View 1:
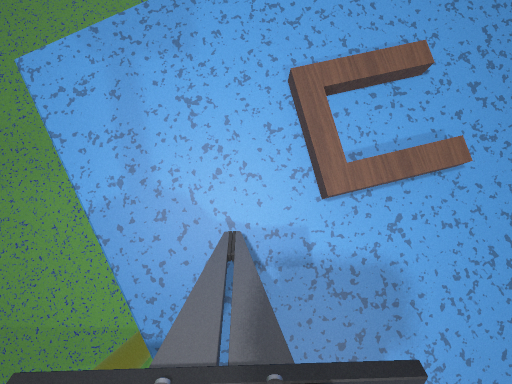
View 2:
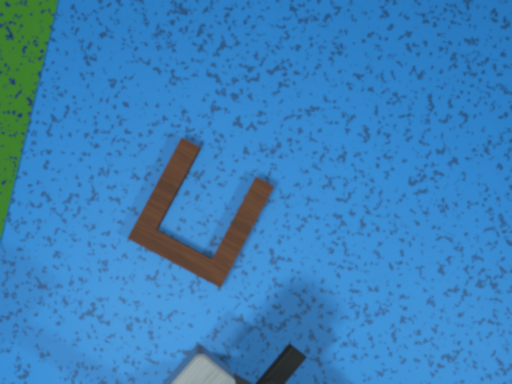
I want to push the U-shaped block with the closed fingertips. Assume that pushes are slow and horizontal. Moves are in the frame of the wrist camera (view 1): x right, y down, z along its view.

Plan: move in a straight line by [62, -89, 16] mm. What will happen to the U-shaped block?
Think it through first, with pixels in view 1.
The push goes from [232, 234] to [328, 96].
In view 1, it goes mostly up.
The center of mass is at [362, 121].
The push's line passes left of the center of mass.
Pushing up, left of the center of mass, turns it clockwise.
Answer: It slides, and turns clockwise by about 20° (seen from above).
